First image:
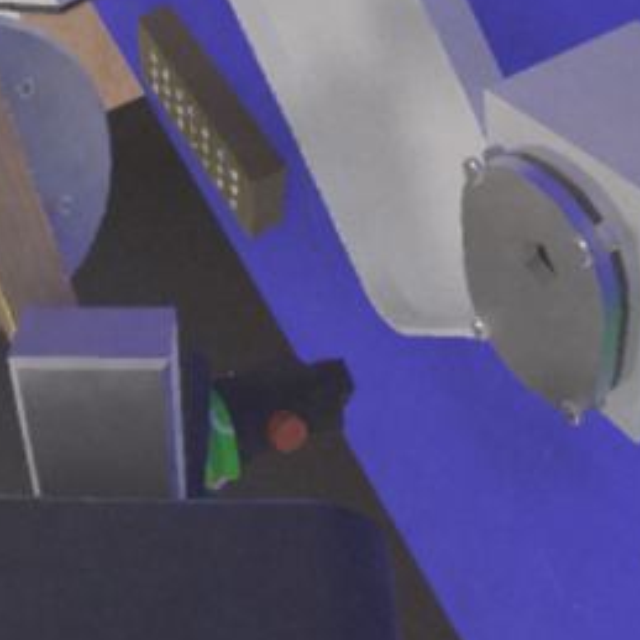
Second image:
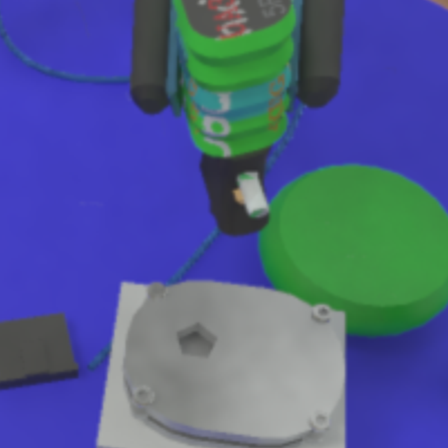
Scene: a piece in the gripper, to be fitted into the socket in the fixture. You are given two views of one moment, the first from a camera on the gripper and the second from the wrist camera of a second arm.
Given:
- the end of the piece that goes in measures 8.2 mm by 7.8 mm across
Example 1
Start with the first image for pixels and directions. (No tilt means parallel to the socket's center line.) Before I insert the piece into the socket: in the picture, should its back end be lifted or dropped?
Dropped

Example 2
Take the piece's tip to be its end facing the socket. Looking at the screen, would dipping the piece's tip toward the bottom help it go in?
No

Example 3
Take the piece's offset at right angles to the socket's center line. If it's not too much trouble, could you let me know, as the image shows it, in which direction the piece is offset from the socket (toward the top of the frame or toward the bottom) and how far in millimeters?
Toward the bottom of the frame, 1.2 mm

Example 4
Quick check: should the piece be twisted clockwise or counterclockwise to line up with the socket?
clockwise

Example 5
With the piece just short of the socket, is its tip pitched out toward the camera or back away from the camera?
Back away from the camera
